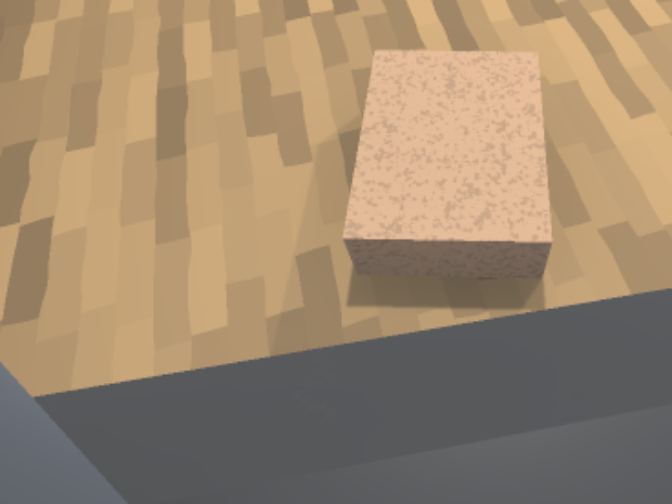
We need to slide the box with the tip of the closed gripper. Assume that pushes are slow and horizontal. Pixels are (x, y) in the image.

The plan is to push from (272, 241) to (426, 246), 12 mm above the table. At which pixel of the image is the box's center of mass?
(453, 156)

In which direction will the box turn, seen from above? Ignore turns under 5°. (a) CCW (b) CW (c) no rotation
a
